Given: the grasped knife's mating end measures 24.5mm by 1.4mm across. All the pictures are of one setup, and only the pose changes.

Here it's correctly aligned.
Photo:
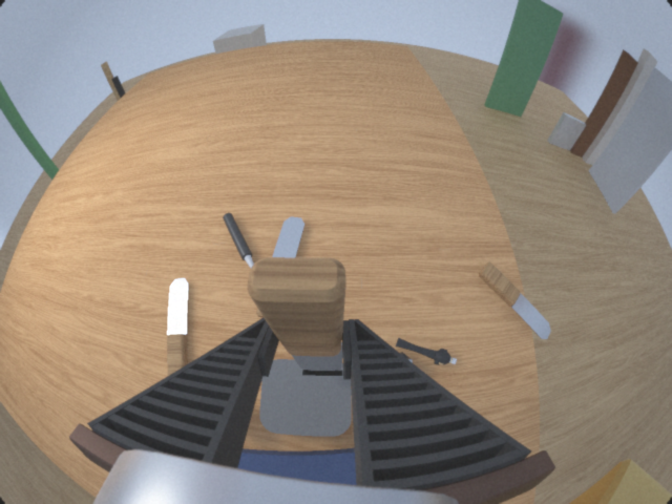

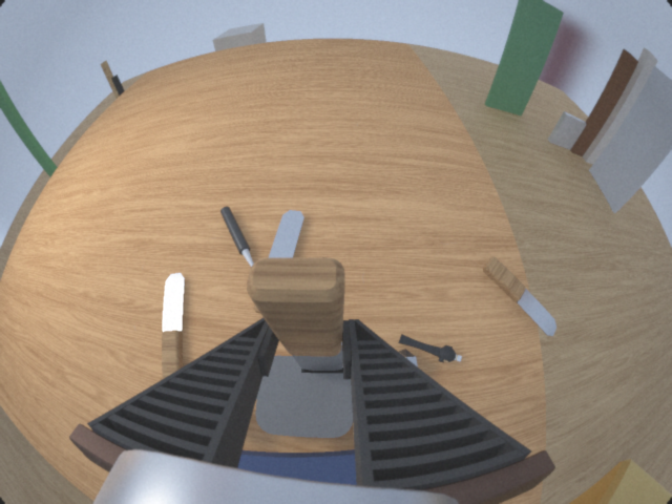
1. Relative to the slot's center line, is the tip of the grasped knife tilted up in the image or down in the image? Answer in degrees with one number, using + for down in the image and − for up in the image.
0
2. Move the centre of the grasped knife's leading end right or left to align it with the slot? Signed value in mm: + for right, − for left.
0.0
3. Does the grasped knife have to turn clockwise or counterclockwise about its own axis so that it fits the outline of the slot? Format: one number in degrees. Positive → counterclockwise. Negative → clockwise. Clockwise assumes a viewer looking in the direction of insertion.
0
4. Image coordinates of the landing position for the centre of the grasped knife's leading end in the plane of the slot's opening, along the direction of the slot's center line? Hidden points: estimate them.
[322, 370]
